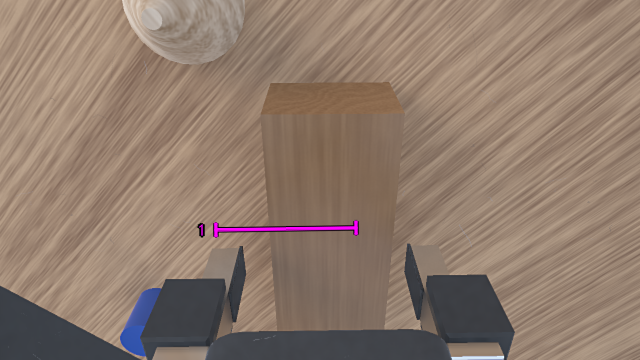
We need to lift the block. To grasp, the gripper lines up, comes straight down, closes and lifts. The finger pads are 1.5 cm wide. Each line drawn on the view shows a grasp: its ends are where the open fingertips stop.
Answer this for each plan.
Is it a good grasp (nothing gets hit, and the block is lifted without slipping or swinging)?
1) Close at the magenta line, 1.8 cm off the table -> No.
